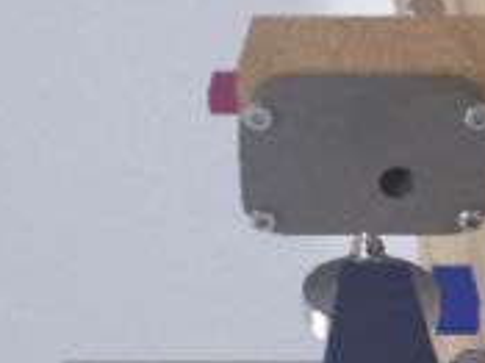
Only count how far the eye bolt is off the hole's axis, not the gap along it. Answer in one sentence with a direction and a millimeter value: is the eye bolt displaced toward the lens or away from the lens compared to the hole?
It is displaced 2.7 mm away from the lens.

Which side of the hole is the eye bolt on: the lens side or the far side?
the far side

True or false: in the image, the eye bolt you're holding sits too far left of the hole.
True

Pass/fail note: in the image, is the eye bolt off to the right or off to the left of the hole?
Off to the left

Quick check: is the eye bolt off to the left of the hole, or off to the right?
It's off to the left.
